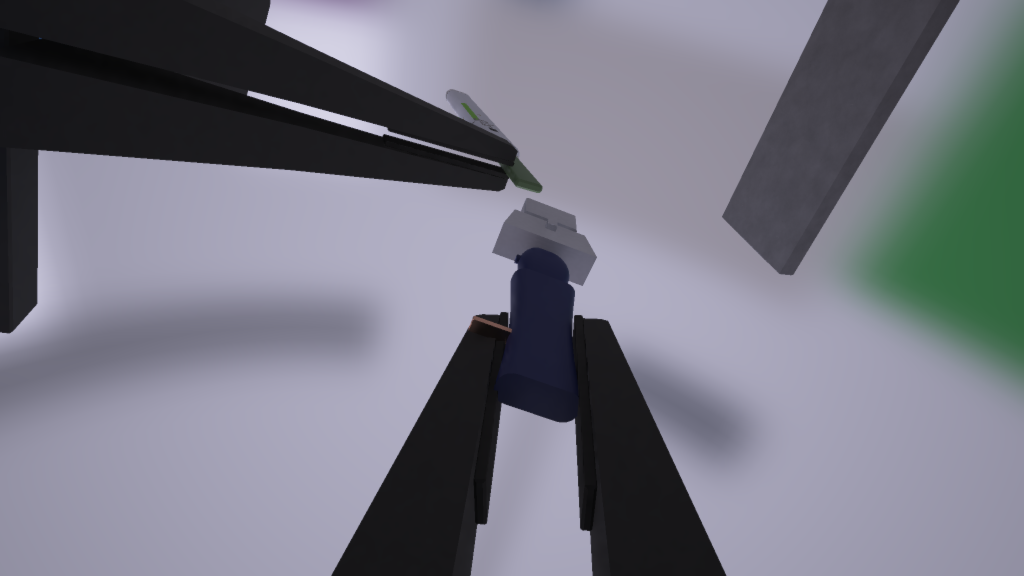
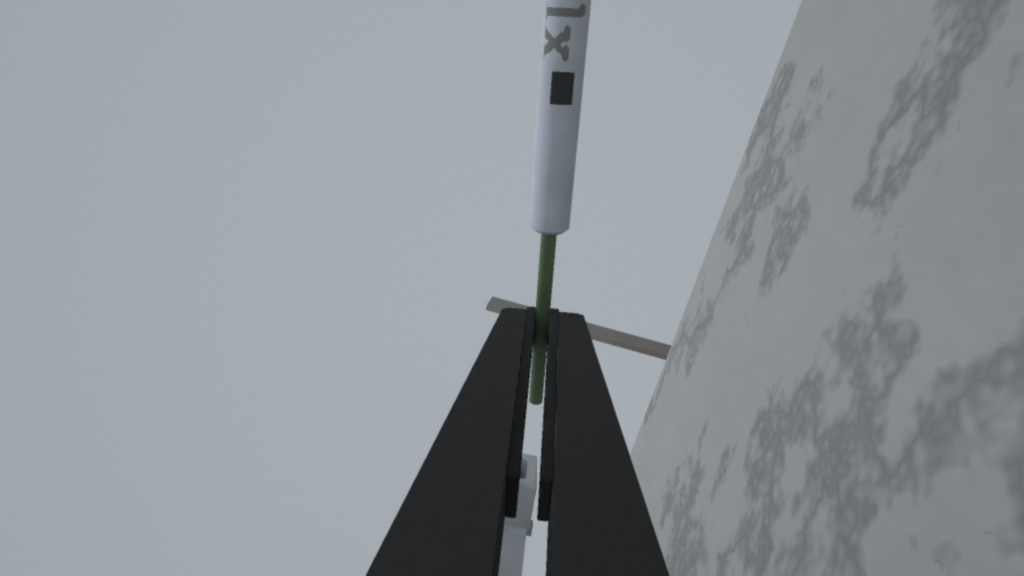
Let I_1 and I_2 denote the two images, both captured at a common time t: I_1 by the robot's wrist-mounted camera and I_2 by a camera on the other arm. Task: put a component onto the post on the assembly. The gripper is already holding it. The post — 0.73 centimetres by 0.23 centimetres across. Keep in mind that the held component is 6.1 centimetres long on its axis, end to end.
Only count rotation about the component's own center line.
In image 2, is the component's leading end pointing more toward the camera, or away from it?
Toward

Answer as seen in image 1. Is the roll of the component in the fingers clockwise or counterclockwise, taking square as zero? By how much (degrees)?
Clockwise, 20 deg

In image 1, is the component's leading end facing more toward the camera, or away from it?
Away
